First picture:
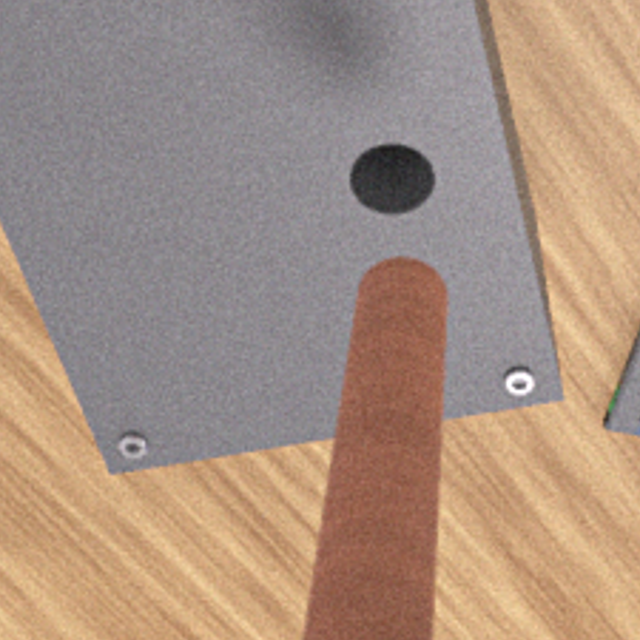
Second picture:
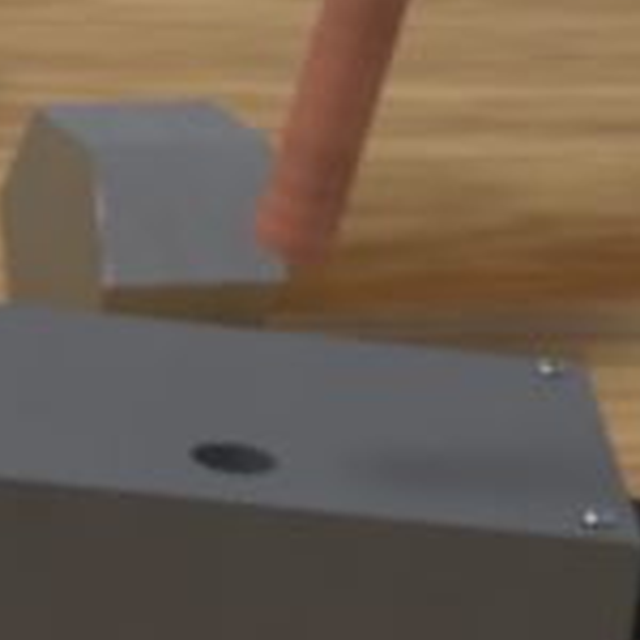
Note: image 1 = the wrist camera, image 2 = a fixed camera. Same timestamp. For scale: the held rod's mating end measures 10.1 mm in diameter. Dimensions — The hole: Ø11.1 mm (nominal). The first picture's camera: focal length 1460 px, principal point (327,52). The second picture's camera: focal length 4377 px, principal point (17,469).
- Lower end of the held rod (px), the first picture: (402,296)
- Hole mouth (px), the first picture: (392,179)
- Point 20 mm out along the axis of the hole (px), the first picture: (392,274)
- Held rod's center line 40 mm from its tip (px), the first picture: (378,532)
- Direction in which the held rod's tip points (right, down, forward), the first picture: [0.10, -0.35, 0.93]
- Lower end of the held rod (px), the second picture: (289,250)
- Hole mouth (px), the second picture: (233,458)
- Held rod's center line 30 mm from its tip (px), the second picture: (359,21)
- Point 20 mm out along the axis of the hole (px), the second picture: (253,309)
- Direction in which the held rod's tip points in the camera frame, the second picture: [-0.26, 0.91, 0.32]
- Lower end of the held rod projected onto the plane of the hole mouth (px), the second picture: (260,466)
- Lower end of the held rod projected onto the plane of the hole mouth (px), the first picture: (400,155)
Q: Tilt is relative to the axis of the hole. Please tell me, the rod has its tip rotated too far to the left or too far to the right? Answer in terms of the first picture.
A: Too far to the right.
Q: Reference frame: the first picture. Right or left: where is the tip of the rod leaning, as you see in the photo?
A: right
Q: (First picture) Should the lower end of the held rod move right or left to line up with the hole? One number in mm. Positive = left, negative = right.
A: +1.1
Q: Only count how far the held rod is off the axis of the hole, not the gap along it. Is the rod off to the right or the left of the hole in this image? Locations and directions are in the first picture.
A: The right
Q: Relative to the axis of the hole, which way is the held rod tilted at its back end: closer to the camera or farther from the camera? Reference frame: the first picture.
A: Closer
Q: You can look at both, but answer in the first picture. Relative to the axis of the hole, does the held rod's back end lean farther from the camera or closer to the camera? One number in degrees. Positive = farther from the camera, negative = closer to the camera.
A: -9
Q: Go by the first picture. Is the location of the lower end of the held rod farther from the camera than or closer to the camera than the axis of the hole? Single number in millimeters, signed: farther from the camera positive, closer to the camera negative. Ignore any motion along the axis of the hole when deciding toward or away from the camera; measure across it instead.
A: -3.7
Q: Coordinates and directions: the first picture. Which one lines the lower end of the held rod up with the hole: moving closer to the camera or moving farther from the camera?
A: Farther
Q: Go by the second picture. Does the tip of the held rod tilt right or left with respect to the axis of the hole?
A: Left
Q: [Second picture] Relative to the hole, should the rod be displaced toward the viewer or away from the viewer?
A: Away from the viewer
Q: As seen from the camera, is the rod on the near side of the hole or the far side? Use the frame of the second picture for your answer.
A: near
